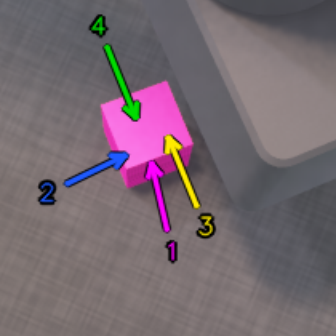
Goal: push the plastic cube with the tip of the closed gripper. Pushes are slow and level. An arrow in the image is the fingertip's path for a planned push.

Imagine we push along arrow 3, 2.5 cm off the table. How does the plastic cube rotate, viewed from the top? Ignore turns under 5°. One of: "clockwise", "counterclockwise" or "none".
counterclockwise
